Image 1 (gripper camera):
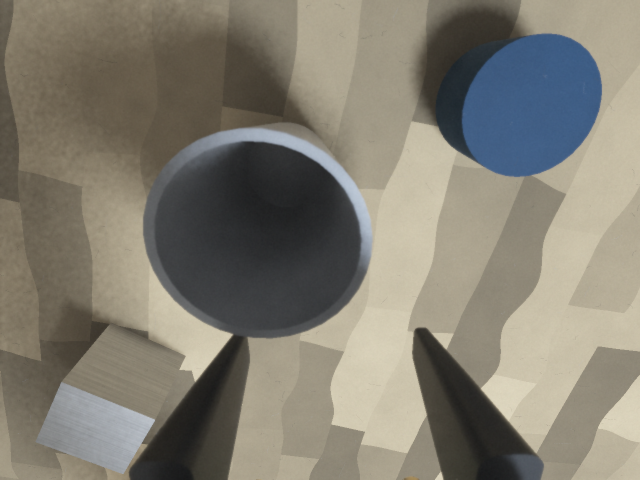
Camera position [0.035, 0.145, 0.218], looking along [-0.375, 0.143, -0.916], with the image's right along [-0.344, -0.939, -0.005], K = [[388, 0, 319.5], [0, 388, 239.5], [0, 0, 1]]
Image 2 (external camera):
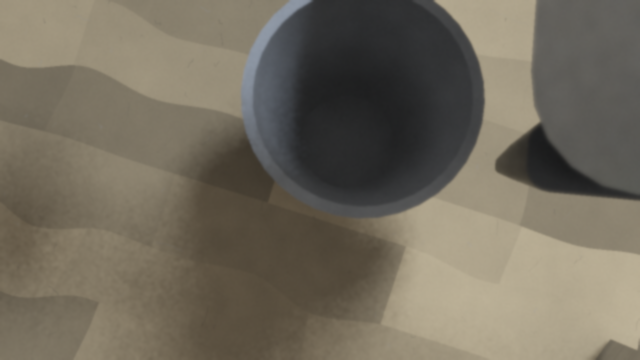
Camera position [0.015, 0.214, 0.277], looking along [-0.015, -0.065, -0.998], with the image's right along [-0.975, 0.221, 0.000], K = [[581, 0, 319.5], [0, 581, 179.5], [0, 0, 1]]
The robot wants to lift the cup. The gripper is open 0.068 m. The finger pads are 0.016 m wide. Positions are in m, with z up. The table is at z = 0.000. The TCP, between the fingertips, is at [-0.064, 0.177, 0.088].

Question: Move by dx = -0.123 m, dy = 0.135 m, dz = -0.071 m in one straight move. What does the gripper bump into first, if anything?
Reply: Nothing

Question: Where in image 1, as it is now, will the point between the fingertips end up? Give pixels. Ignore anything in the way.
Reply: [214, 456]

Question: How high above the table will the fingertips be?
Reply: 0.017 m

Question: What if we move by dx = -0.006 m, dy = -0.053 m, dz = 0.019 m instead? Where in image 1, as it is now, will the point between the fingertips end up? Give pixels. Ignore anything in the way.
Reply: [477, 351]

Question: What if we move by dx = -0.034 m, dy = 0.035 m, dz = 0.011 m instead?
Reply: [281, 443]

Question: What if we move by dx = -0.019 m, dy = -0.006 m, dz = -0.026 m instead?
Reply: [353, 336]
